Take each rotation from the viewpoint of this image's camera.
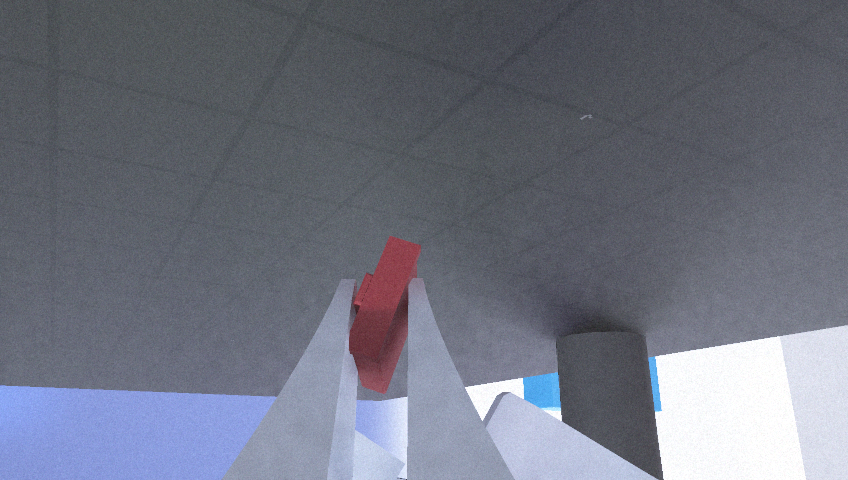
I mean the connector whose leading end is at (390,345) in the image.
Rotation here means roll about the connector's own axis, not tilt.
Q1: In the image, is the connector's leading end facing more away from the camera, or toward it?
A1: Away
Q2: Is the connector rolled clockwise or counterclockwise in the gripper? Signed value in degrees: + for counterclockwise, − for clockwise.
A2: -20
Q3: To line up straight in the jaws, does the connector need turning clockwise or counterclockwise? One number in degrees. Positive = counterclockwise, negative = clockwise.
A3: 20
